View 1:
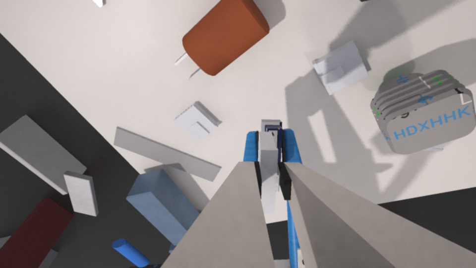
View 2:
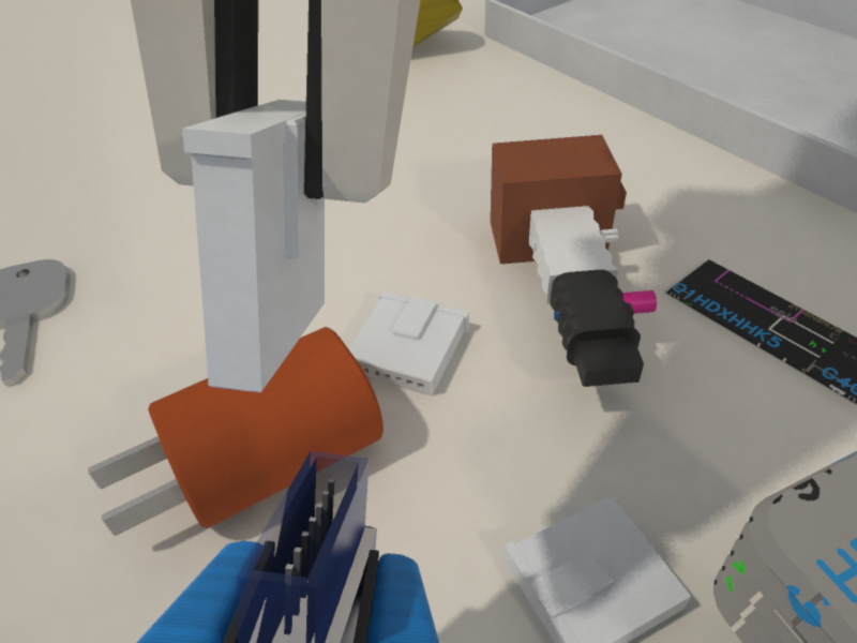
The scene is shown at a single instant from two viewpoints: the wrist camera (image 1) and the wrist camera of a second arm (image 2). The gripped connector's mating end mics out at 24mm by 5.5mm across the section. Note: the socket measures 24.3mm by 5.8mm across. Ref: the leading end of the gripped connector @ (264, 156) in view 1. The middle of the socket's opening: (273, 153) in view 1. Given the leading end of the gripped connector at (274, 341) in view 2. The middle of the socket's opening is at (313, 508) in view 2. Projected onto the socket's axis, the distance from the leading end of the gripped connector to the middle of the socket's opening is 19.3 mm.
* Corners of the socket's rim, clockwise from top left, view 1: (268, 130), (279, 130), (278, 174), (267, 174)
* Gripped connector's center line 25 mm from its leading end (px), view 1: (267, 182)
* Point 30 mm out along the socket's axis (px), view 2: (321, 264)
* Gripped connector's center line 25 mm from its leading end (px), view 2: (267, 120)
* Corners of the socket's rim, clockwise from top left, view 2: (316, 456), (358, 461), (307, 577), (253, 569)
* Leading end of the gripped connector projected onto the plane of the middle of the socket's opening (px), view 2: (272, 486)
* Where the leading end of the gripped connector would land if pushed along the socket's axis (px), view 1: (261, 146)
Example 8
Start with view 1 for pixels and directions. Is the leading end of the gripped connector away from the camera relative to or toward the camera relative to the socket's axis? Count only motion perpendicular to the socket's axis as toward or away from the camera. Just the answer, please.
Toward
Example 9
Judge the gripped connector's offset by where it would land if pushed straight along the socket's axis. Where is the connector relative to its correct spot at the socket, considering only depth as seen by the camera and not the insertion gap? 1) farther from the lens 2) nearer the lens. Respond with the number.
2
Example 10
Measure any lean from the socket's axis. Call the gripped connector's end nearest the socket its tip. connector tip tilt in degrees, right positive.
2
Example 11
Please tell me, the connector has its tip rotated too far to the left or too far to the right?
Too far to the right.
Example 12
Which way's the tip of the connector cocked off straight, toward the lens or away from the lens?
Toward
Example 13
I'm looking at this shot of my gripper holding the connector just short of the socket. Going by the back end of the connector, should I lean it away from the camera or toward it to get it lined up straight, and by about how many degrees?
Toward the camera, 6°
